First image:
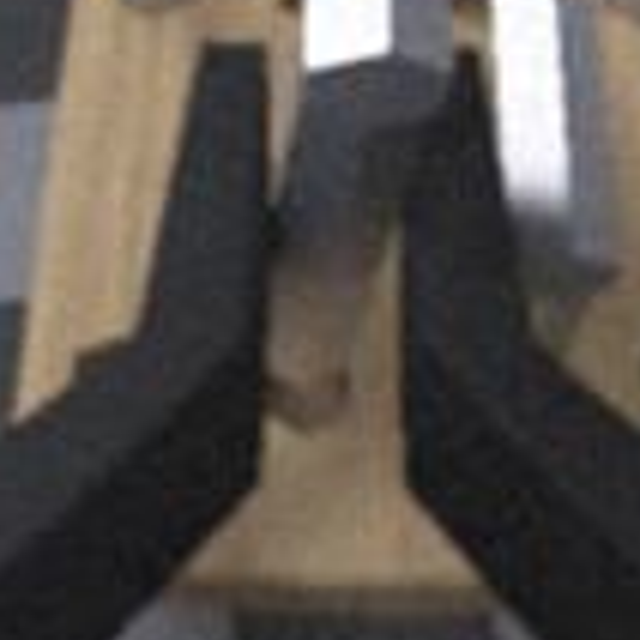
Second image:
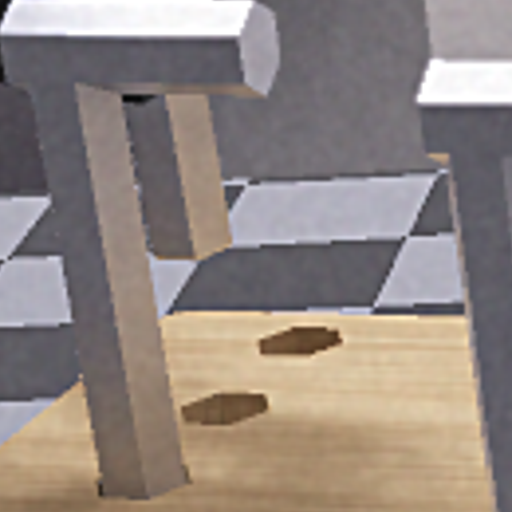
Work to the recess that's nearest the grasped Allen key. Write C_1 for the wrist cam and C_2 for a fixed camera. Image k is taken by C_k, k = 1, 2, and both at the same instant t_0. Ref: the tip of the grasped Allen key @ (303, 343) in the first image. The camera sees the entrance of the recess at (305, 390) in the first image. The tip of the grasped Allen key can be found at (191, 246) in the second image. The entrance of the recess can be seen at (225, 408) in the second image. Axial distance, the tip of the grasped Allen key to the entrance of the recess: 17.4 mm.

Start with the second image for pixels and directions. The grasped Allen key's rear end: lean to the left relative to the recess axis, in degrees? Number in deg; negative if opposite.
+0.9

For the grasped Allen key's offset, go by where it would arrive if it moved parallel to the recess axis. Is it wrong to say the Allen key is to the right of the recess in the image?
Yes

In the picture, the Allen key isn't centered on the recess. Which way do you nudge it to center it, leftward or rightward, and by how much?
Rightward, 1 mm

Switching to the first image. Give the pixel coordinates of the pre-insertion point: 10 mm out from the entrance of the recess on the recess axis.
(304, 360)

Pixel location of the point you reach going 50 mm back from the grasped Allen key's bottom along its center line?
(367, 59)

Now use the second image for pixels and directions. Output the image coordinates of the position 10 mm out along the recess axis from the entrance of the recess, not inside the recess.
(210, 315)

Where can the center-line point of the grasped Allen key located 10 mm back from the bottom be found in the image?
(174, 152)

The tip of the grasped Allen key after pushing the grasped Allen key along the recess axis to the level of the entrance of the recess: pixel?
(218, 408)

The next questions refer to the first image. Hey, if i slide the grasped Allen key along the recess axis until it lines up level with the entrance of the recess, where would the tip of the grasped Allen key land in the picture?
(305, 397)

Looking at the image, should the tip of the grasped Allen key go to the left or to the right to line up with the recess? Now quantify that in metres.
0.000 m

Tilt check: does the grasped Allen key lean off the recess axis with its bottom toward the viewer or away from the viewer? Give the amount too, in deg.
toward, 1.2°

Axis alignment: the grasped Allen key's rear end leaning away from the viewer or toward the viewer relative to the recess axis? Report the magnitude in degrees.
away, 1.2°

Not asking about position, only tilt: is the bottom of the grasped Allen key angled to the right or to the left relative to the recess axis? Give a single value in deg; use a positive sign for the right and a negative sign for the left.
-5.0

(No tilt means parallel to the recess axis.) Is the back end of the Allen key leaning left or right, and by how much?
Right, 5.0°
